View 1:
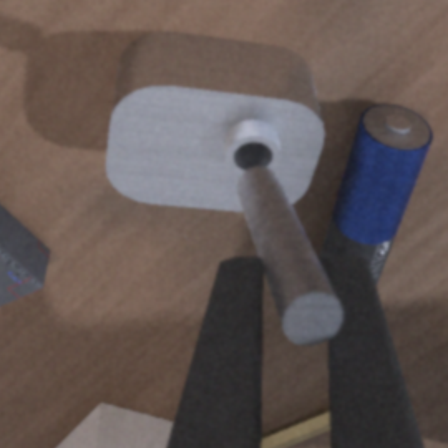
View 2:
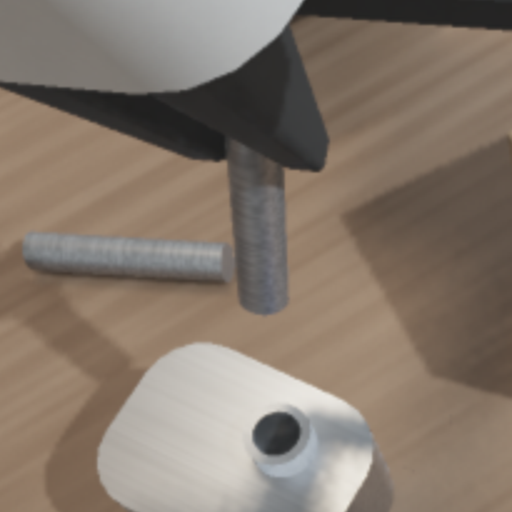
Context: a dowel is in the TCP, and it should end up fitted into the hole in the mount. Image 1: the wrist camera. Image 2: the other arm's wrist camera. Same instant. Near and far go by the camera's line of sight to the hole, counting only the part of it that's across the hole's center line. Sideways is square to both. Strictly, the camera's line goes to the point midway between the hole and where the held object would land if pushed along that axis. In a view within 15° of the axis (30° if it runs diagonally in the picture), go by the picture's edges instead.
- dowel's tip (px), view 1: (258, 186)
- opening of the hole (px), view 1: (253, 156)
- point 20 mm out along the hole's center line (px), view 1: (259, 226)
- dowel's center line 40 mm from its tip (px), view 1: (310, 313)
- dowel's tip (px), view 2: (263, 298)
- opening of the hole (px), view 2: (276, 433)
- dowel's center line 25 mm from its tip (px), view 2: (255, 165)
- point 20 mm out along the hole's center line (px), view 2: (241, 380)
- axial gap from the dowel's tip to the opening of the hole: 22.8 mm
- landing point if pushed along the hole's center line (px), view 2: (299, 365)
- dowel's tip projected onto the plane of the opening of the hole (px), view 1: (250, 107)
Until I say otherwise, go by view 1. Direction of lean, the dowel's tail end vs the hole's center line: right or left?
right
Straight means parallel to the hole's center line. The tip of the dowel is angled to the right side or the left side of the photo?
It is angled to the left side.
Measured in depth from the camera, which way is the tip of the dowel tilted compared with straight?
Away from the camera
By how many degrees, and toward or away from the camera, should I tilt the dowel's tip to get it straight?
20 degrees, toward the camera.
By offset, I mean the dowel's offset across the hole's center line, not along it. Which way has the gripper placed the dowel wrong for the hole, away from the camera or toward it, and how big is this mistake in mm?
Toward the camera, 13.5 mm.
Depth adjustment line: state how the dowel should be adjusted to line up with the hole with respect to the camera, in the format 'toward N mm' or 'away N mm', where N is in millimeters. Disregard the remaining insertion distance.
away 13.5 mm
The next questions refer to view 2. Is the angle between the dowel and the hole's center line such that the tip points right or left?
left
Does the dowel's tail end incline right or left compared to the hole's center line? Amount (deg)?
right, 19°
